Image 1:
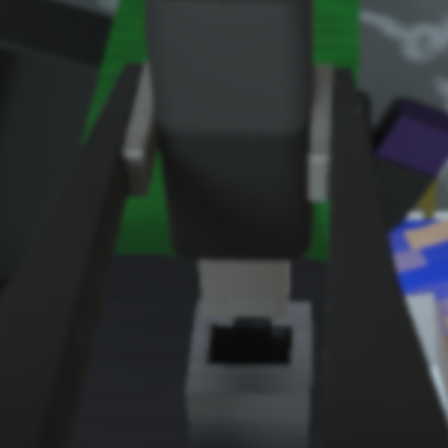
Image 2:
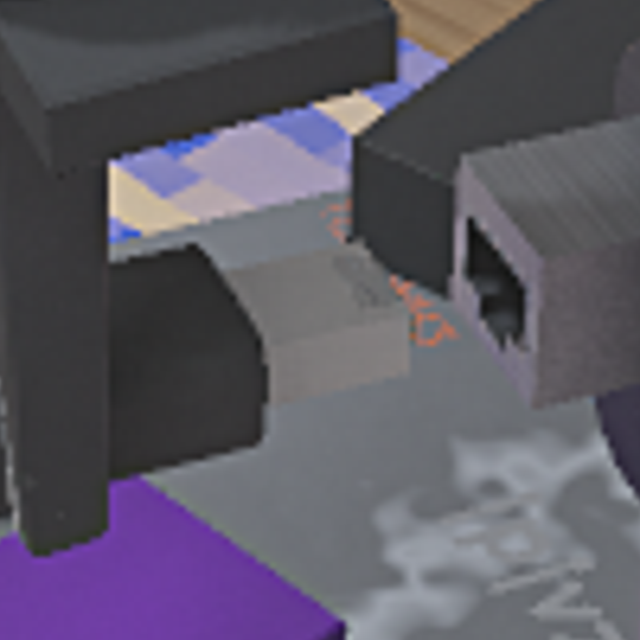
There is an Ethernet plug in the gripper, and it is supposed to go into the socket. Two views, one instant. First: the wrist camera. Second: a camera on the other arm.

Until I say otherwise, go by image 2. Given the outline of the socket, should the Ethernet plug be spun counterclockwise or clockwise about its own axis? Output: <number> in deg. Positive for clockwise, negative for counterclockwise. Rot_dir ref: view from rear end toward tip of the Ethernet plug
0

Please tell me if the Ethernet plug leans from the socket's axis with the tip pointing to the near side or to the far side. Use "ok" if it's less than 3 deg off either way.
ok

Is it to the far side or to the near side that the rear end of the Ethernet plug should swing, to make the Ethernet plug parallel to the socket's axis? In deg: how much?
0 deg
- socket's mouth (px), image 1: [250, 345]
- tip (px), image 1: [247, 299]
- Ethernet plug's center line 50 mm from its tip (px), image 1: [230, 17]
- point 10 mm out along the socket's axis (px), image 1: [247, 301]
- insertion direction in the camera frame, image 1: [-0.02, 0.76, 0.66]
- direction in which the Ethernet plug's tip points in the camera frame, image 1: [-0.02, 0.75, 0.66]
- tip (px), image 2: [385, 305]
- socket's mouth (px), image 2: [495, 282]
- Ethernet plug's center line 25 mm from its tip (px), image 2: [123, 367]
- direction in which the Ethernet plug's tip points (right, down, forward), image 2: [0.91, -0.16, 0.38]
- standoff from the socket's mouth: 10.9 mm
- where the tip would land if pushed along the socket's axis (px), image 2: [495, 279]
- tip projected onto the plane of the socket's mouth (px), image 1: [250, 347]
